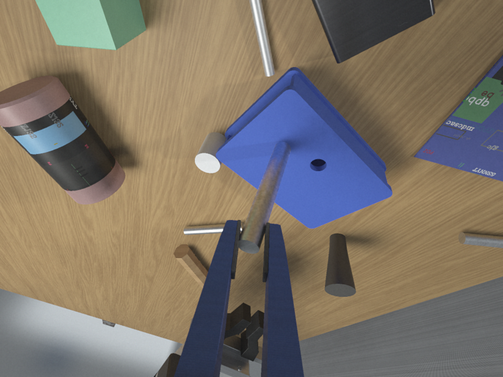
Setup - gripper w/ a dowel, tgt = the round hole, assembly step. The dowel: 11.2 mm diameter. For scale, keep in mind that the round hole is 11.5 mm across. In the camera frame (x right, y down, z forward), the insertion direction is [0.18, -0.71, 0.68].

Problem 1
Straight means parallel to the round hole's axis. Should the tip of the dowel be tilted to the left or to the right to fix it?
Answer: The tip should be tilted to the left.

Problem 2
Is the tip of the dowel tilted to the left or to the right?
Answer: The tip is tilted to the right.

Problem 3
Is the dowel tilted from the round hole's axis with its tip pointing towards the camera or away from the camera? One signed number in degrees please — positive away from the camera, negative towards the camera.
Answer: 1

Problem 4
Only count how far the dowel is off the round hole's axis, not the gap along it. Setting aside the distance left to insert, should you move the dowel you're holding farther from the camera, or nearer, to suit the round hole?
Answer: Farther

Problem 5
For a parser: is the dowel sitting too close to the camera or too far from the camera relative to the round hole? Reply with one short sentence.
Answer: It is too close to the camera.

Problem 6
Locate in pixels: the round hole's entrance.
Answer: (318, 165)

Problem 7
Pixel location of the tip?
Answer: (282, 148)

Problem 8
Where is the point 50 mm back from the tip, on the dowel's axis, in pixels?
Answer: (263, 201)

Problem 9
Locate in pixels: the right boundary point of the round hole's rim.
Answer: (326, 165)

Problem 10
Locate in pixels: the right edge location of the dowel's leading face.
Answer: (290, 149)

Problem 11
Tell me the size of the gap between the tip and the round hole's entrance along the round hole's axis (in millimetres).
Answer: 2 mm

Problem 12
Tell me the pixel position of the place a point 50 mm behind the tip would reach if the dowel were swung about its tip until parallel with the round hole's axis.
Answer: (273, 204)

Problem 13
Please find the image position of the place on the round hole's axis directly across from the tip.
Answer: (318, 166)

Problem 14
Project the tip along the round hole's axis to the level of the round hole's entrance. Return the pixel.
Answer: (283, 147)

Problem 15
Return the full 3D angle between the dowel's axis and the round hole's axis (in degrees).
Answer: 6 degrees
